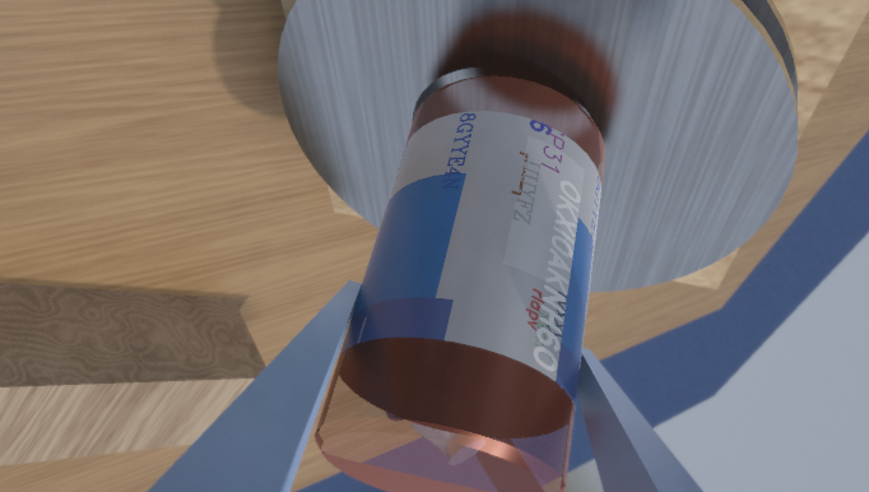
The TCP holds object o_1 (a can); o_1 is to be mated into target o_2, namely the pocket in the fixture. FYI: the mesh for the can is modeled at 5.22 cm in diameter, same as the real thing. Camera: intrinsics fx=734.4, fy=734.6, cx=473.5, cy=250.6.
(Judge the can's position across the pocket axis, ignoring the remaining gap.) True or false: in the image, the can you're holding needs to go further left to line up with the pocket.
True
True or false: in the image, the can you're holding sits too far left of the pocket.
False
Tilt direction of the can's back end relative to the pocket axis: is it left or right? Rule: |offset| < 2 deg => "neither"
right
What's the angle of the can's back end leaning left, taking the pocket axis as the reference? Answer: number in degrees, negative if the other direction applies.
-3
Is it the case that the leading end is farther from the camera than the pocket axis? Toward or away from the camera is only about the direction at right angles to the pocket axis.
no
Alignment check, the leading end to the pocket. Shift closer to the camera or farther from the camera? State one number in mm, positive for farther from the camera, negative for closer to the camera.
5.4
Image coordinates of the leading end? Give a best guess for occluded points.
x=508, y=143
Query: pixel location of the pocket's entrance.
x=505, y=142
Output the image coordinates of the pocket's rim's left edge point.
x=412, y=115
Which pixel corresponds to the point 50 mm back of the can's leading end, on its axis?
x=473, y=304
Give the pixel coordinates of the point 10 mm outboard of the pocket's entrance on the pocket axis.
x=497, y=169
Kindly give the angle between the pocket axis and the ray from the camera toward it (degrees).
48 deg
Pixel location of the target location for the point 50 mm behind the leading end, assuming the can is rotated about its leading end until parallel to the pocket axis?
x=462, y=299
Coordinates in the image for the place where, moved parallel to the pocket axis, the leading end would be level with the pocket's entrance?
x=511, y=130
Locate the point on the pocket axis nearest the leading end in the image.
x=501, y=155
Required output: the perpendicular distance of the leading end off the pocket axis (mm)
5.4 mm
